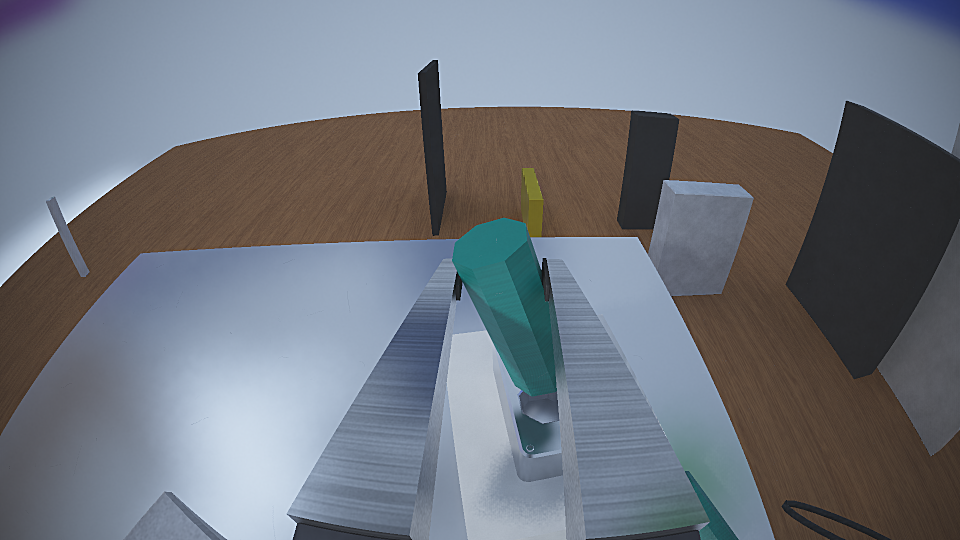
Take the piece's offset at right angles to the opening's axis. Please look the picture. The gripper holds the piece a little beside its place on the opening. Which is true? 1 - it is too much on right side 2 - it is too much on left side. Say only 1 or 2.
2
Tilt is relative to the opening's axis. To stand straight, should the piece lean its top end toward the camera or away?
away
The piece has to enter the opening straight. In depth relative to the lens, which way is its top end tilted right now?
Toward the lens
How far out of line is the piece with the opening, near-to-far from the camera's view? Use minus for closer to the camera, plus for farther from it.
-2.7 mm
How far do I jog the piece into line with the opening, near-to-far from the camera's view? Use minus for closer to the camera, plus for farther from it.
+2.7 mm
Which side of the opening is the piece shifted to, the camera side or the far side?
The camera side, 2.7 mm.
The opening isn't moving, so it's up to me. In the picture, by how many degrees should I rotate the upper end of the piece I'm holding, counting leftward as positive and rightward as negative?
-17°
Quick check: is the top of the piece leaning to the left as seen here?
Yes.
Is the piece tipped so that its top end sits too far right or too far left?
left
